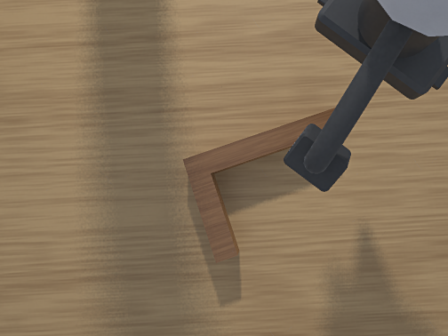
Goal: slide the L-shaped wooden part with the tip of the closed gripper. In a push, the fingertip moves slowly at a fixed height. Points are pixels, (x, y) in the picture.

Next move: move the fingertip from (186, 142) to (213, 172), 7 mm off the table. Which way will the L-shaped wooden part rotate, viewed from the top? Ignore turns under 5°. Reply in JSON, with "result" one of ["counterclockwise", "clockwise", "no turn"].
{"result": "counterclockwise"}
